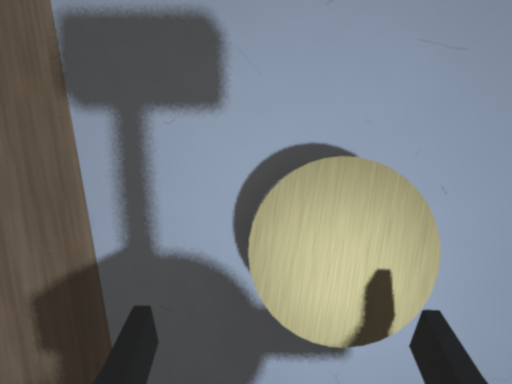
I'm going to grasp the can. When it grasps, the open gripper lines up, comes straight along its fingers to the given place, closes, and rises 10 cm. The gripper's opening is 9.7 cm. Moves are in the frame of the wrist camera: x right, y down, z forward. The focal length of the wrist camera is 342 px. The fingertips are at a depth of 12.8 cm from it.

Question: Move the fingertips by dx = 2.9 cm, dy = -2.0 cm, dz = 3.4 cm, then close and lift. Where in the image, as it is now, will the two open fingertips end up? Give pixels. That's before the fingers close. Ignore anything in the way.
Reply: [236, 254] and [441, 256]

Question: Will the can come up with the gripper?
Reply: Yes

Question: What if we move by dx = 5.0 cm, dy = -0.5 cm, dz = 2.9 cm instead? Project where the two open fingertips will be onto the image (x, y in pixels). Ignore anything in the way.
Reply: [282, 290] and [495, 293]

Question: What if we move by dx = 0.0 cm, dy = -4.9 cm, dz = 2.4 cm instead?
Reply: [171, 193] and [389, 195]
